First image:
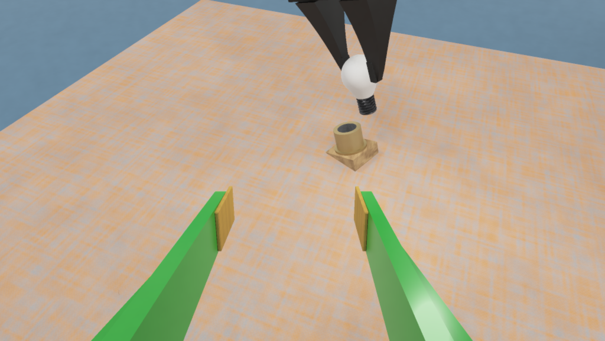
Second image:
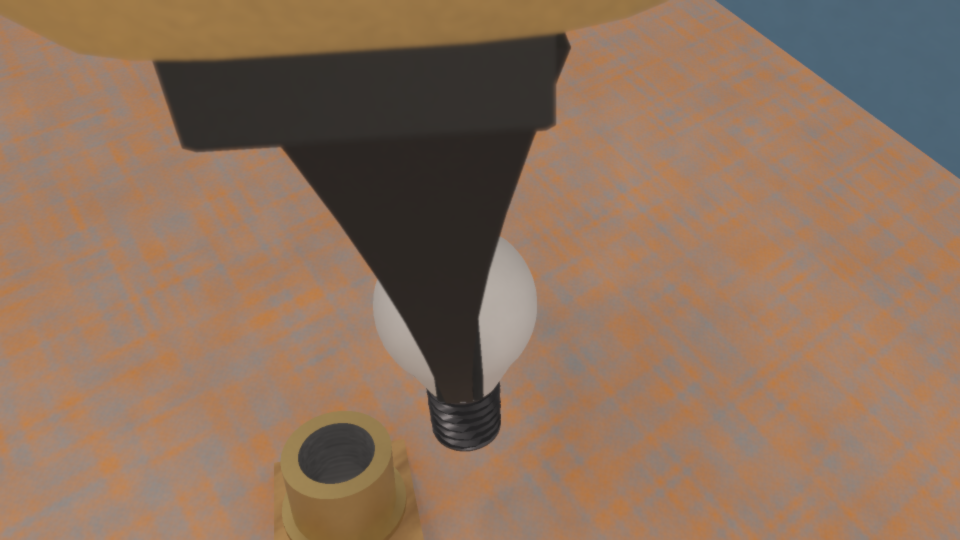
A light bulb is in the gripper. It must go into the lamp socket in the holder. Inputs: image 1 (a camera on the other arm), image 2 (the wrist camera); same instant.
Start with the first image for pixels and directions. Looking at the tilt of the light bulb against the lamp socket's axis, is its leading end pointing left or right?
right
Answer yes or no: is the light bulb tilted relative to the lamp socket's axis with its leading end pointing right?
yes
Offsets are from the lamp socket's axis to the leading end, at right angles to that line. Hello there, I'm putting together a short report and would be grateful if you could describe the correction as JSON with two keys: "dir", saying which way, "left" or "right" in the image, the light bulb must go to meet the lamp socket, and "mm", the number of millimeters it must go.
{"dir": "left", "mm": 18.1}
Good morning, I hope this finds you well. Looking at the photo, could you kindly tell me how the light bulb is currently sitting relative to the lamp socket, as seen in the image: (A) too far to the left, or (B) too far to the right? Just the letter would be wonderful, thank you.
B
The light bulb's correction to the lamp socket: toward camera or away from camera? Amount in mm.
Toward camera, 17.8 mm.
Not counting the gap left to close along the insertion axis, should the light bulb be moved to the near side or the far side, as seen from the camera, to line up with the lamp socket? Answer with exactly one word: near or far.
near
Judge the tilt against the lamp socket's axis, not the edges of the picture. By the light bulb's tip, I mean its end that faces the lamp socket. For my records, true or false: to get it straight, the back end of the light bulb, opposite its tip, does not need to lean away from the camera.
False
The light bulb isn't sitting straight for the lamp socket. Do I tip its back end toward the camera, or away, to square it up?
Away
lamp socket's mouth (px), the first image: (346, 127)
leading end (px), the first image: (368, 111)
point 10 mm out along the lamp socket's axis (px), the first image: (344, 115)
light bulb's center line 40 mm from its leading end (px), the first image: (357, 62)
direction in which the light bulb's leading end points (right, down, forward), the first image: [0.28, 0.80, 0.53]
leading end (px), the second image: (466, 425)
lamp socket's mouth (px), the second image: (336, 452)
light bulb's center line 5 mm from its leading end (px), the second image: (465, 407)
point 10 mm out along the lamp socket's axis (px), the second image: (330, 416)
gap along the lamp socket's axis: 2.0 mm
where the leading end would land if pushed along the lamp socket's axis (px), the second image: (466, 431)
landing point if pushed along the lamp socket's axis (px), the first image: (368, 113)
